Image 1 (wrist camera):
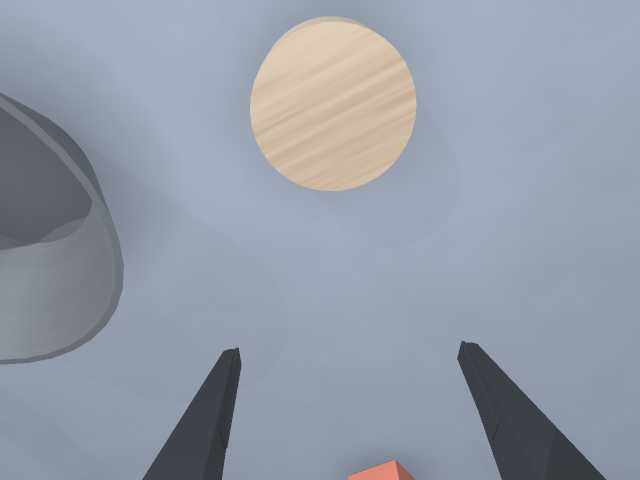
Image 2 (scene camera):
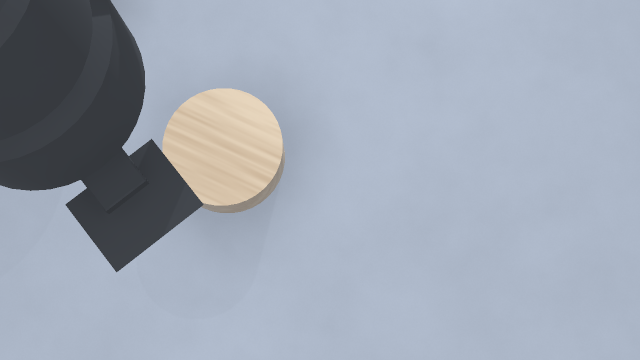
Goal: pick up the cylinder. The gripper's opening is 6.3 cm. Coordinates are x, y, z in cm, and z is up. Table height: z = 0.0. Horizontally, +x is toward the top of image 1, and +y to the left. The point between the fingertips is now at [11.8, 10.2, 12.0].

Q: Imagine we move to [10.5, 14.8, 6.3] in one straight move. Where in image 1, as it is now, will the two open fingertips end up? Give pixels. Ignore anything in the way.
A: [151, 275] and [300, 271]

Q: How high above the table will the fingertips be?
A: 6.3 cm

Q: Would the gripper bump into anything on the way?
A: No
